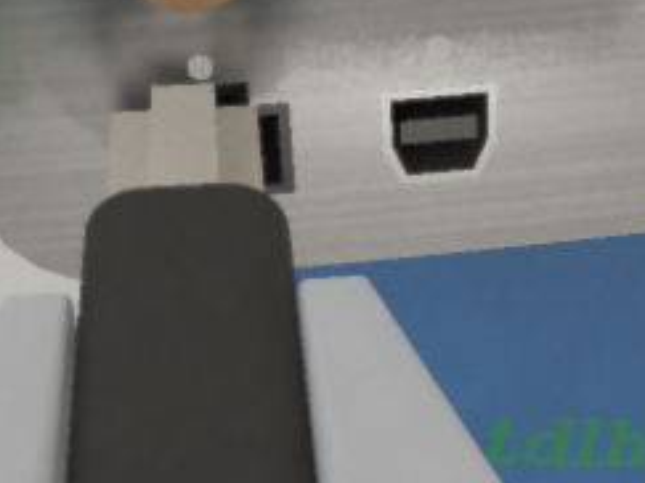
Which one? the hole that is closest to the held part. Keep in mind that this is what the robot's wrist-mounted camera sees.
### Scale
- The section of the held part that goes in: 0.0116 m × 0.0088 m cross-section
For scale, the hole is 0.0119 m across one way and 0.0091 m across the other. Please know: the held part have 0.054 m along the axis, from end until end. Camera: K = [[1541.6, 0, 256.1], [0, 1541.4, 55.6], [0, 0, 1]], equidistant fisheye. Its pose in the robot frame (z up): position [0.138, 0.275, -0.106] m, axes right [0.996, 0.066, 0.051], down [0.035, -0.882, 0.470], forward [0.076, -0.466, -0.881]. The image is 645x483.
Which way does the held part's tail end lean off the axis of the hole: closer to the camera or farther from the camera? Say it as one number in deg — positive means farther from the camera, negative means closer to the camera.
0.0

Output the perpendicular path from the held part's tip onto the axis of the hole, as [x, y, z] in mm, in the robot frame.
[2.1, -2.4, 0.0]

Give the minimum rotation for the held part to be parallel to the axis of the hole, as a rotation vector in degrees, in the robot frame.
[0, 0, 0]

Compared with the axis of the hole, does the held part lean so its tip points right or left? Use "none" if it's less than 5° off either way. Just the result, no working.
none

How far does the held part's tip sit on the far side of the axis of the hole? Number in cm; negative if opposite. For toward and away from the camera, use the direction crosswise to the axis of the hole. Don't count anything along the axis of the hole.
-0.26

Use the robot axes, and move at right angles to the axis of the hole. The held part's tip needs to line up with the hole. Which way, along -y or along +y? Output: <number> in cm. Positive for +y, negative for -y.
-0.24

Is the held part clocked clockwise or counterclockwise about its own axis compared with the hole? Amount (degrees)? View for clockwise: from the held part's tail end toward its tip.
clockwise, 2.1°

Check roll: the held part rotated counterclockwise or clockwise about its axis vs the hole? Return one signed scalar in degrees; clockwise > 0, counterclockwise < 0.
2.1

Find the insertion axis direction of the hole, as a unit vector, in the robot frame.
[0.00, 0.00, -1.00]

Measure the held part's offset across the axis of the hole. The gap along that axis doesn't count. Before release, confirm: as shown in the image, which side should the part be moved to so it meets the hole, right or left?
Right

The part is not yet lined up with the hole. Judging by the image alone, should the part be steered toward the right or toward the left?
Toward the right
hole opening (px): [209, 155]
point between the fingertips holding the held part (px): [189, 346]
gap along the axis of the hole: 0.21 cm
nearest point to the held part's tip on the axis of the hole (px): [210, 168]
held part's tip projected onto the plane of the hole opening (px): [186, 129]
